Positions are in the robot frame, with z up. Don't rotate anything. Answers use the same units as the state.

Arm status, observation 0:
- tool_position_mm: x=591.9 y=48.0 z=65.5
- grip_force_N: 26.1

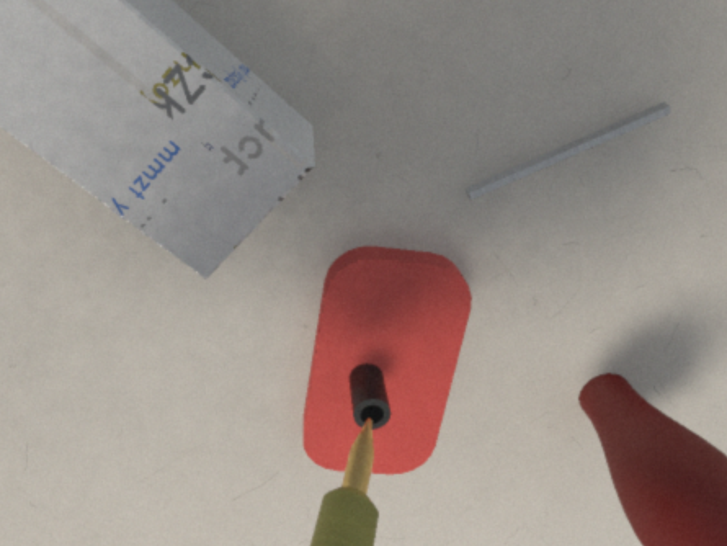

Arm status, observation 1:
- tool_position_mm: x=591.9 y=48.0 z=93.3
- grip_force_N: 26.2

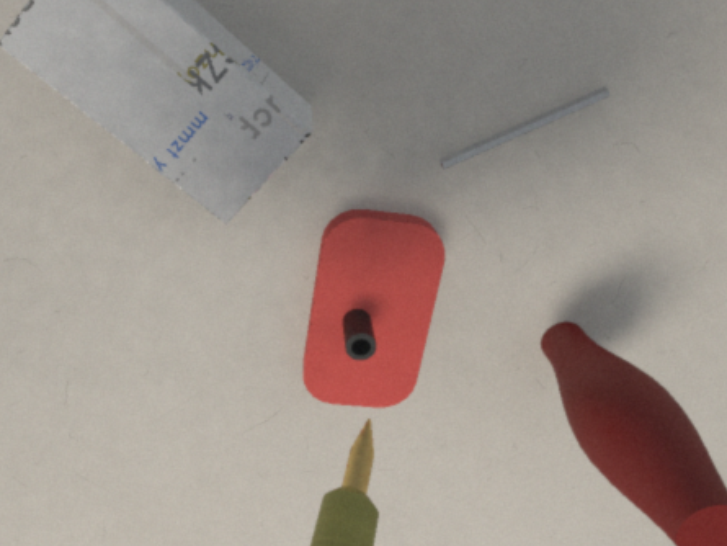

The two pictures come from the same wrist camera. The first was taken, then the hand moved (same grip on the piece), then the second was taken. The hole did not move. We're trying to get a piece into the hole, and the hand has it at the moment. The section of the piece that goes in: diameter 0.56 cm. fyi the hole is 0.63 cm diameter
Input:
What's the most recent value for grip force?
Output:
26.2 N
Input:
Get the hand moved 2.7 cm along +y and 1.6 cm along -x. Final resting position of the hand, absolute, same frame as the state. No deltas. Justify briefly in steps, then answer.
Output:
Now at x=591.9 y=48.0 z=93.3
Move by x=-16.0 y=27.0 z=0.0
x: 591.9 - 16.0 = 575.9
y: 48.0 + 27.0 = 75.0
z: 93.3 + 0.0 = 93.3
Answer: x=575.9 y=75.0 z=93.3
